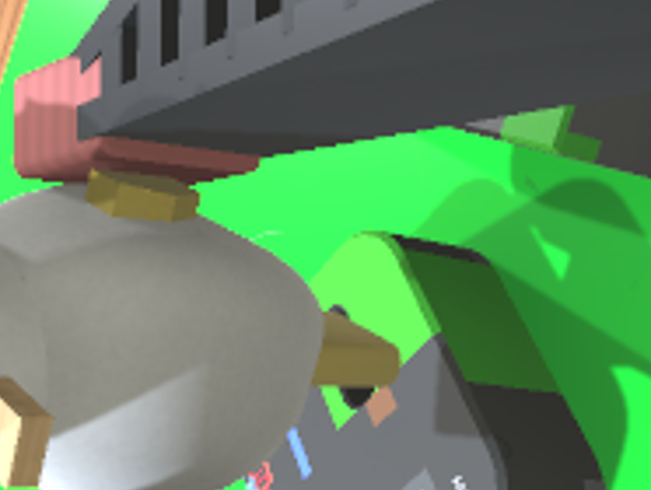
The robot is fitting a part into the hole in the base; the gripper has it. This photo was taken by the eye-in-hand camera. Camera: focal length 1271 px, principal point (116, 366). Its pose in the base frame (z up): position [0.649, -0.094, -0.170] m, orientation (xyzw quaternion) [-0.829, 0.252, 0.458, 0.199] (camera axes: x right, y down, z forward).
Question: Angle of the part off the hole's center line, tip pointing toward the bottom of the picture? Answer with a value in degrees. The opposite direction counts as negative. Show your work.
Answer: Tip at (361, 348)
30 mm back along its center line: (135, 341)
If it were straight, that would be at (130, 316)
The difference has a component of 24.2 px toward the bottom of the picture
At about 10.12 px/mm, that's 24.2 / 10.12 = 2.4 mm
Its tail end leans asin(2.4 / 30) = 5° that way, so its tip points toward the top of the picture
So: -5
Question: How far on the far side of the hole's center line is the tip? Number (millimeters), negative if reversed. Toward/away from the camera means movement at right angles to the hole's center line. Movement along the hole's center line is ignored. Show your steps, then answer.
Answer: Tip at (361, 348), hole at (345, 356)
Gap along the axis ≈ 12.2 mm
Pushed straight in, it lands at (441, 360)
Its miss has a component of 95.7 px nearer to the camera
Scale that way ≈ 5.64 px/mm
Offset = 95.7 / 5.64 = 17.0 mm
So: -17.0
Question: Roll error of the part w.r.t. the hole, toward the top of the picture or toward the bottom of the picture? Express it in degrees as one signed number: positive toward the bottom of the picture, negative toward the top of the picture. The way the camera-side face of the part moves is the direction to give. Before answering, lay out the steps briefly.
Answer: Across its tip, its midline runs from (355, 368) to (367, 329)
Matched to the hole, that would run from (349, 361) to (373, 335)
So it's rolled about 31° toward the top of the picture
So: -31
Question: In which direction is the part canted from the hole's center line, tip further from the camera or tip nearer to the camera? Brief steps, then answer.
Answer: If it were straight, the part would be seen about 49° from end-on
It's seen about 47° from end-on
Its tail end leans 49 - 47 = 2° nearer to the camera, so its tip points further from the camera
So: Further
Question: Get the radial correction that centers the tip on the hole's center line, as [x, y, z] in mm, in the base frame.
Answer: [-13.2, 10.7, 0.0]
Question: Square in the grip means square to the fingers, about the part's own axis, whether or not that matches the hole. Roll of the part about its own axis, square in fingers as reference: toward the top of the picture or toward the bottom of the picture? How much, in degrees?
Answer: 22° down
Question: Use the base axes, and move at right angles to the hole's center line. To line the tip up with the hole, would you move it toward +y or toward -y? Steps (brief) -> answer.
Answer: Move toward the bottom of the picture ≈ 1.1 mm, along [-0.68, -0.73, 0.00]
Move further from the camera ≈ 17.0 mm, along [-0.73, 0.68, 0.00]
y: 1.1 × -0.73 + 17.0 × 0.68 = 10.8 mm
So: +y
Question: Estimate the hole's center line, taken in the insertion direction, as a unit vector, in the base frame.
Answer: [0.00, 0.00, -1.00]
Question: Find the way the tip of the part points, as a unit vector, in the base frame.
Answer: [0.02, 0.09, -1.00]
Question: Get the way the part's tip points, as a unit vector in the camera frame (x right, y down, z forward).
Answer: [0.84, 0.02, 0.54]
